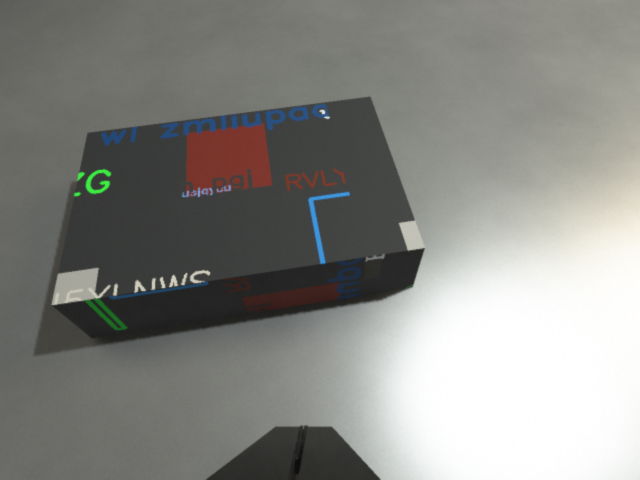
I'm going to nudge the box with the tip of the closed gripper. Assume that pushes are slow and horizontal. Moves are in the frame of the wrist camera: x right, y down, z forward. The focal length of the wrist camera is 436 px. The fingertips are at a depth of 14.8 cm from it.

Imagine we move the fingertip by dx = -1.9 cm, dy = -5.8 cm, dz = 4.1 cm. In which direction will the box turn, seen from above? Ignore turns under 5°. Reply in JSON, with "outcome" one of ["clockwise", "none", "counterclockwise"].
{"outcome": "none"}
